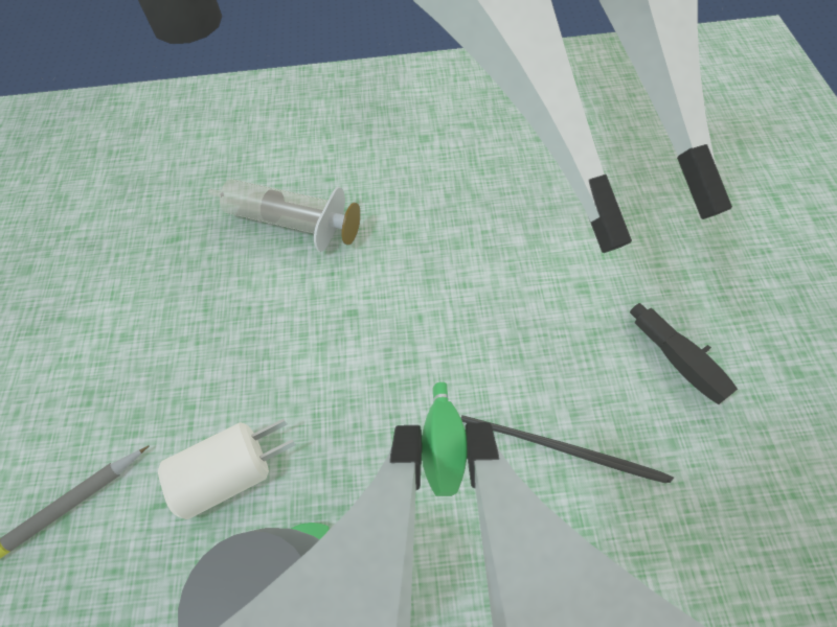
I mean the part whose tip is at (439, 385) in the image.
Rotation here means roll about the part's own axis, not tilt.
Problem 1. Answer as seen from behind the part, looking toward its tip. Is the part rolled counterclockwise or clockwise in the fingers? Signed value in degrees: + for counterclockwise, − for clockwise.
-18
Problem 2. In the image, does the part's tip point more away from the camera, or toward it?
away
